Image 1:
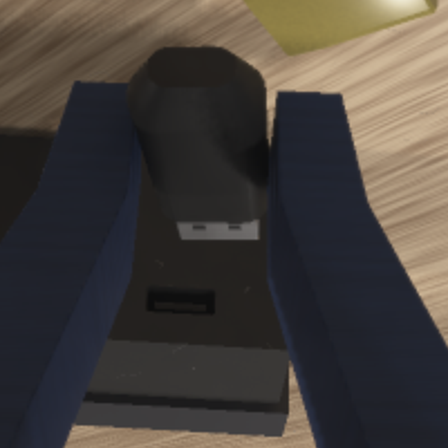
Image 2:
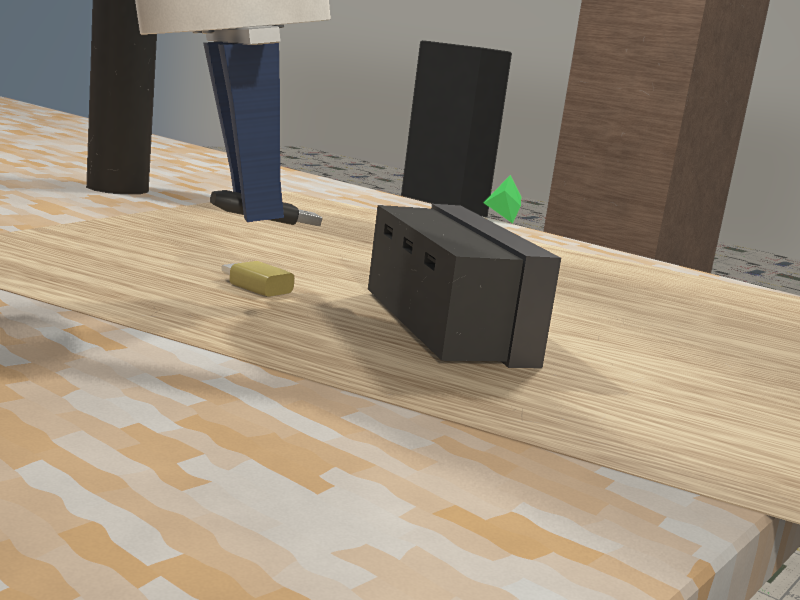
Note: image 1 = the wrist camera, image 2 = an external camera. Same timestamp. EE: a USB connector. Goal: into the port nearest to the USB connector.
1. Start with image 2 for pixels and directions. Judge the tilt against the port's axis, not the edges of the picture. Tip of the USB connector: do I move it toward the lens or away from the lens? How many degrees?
Toward the lens, 7°
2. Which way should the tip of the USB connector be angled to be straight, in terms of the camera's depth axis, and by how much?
Toward the camera, 7°
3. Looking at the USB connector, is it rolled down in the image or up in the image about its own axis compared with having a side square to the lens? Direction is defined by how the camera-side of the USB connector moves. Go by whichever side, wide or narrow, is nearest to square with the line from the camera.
down
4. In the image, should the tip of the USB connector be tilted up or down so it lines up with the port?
up
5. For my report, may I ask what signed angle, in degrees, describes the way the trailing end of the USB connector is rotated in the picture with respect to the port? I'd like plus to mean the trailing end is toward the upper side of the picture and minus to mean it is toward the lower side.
+8°
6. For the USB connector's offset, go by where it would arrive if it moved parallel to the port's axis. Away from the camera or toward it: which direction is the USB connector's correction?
Toward the camera.
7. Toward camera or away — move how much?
5.7 mm toward the camera.
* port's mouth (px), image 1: (180, 300)
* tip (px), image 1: (219, 226)
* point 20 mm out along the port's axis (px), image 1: (180, 249)
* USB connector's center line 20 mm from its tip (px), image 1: (210, 175)
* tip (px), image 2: (317, 219)
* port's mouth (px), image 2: (388, 231)
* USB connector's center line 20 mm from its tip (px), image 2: (276, 211)
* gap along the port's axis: 32.8 mm
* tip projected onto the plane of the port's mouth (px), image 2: (384, 223)
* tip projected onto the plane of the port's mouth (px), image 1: (213, 313)
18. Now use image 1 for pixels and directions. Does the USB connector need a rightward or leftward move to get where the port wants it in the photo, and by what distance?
Leftward, 6.2 mm
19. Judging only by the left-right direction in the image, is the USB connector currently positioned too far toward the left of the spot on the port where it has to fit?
No
